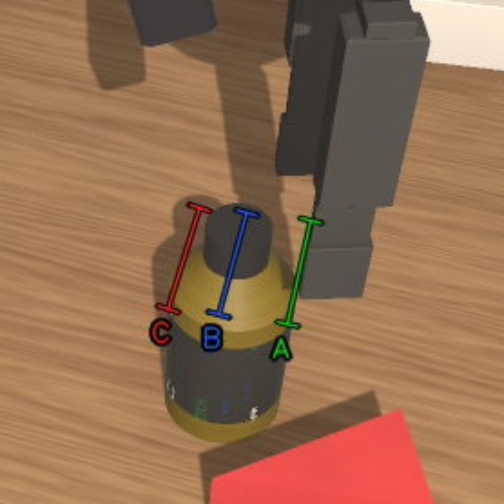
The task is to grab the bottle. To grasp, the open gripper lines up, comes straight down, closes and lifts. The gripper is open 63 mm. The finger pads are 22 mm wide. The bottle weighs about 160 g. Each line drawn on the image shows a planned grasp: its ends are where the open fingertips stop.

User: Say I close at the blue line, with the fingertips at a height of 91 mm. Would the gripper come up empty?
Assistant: No.
